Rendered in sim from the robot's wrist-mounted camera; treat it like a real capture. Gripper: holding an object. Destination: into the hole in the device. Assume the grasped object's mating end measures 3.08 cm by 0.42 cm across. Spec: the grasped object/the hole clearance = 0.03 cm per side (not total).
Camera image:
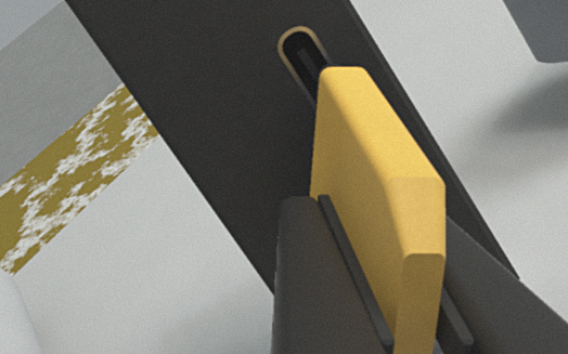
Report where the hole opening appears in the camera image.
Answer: (341, 114)
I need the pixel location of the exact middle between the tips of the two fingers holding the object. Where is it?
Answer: (352, 208)
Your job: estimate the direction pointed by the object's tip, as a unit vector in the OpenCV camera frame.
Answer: [0.00, -0.35, 0.94]
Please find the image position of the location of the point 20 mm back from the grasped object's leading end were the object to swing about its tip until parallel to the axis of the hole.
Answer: (360, 209)
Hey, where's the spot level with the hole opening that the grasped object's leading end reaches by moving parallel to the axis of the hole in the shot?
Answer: (323, 152)
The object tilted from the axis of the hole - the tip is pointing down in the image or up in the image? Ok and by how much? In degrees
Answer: up, 3 degrees
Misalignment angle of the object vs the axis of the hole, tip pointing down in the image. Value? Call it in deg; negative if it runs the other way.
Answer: -3
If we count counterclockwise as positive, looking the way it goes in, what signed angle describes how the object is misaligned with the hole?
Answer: -34°
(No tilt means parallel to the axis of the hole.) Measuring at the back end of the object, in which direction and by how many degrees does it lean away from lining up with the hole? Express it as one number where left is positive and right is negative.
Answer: +2°
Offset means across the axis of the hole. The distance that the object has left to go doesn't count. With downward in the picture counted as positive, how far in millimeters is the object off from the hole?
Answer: +6.4 mm
